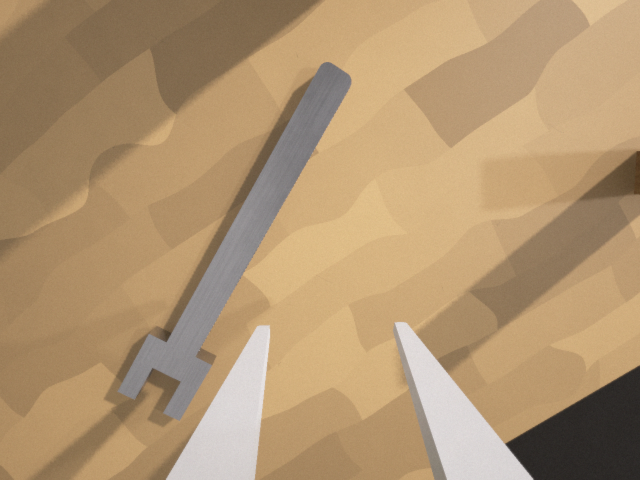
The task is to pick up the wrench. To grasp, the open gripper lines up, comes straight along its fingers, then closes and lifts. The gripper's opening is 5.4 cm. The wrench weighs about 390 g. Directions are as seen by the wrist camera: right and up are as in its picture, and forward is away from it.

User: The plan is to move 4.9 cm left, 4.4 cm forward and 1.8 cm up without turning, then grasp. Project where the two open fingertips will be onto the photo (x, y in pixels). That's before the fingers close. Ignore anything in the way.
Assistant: [194, 276] and [290, 274]

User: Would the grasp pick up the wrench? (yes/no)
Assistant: no
